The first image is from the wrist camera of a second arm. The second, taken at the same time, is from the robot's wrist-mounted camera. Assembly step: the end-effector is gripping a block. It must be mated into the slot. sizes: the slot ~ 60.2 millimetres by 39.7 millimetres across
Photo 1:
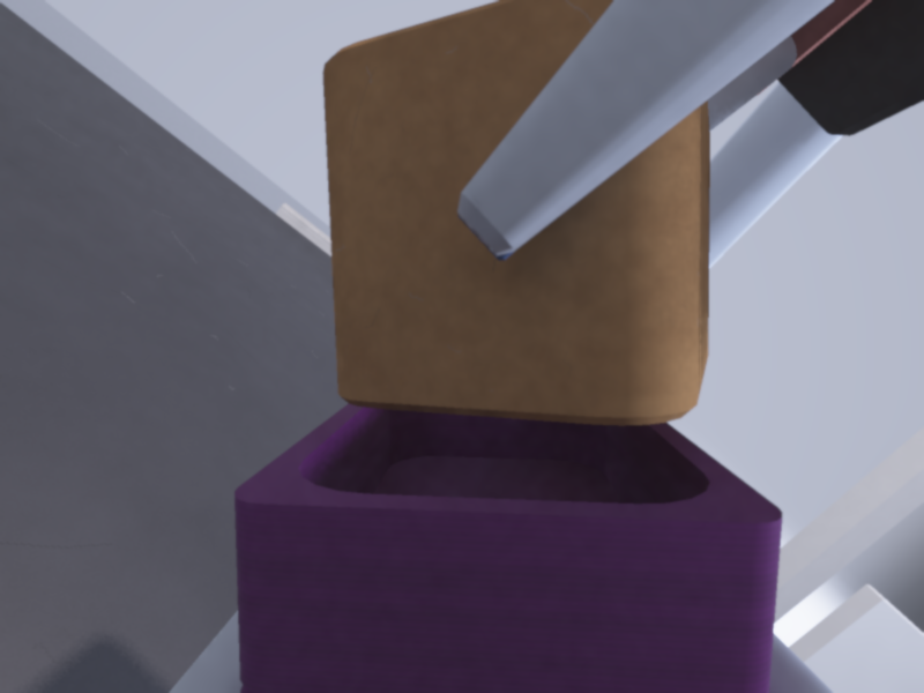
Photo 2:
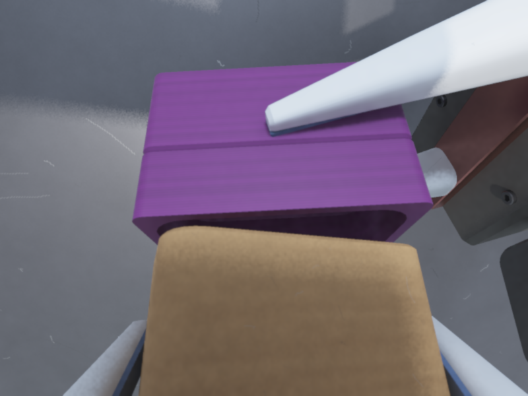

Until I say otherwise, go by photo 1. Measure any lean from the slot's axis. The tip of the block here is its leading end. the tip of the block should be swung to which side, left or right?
left
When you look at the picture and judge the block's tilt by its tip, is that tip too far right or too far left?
The tip is too far right.
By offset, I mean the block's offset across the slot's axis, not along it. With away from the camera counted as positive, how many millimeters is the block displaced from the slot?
1 mm
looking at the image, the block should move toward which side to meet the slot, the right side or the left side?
the left side
